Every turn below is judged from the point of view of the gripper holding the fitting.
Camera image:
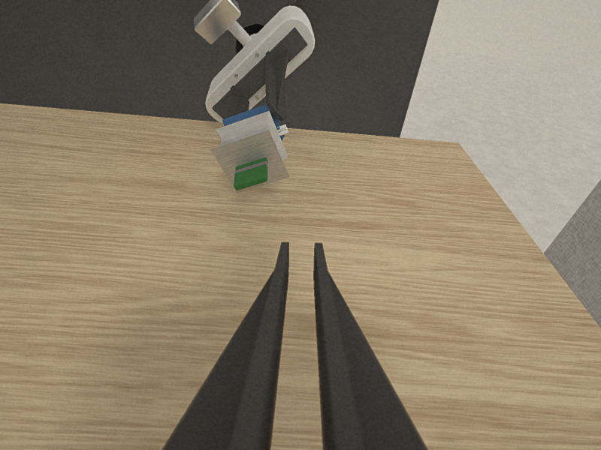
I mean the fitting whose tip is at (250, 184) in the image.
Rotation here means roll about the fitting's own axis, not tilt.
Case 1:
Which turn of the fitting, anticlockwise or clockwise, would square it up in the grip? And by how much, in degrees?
22° clockwise
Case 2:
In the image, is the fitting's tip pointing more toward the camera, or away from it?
toward
